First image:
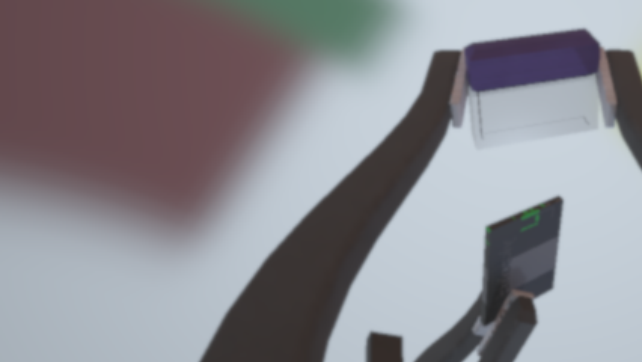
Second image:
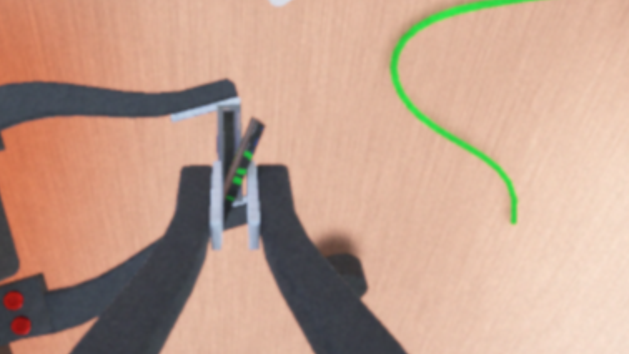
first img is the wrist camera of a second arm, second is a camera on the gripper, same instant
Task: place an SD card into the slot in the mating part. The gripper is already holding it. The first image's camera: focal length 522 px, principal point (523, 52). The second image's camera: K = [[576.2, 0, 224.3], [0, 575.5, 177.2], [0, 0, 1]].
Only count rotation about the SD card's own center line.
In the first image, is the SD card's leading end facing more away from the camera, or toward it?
Toward
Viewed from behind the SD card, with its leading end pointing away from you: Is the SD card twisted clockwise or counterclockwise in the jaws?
Clockwise
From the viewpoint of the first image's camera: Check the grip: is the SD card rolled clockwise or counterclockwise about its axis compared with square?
Counterclockwise
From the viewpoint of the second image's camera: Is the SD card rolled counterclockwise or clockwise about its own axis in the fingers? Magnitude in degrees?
22.8° clockwise
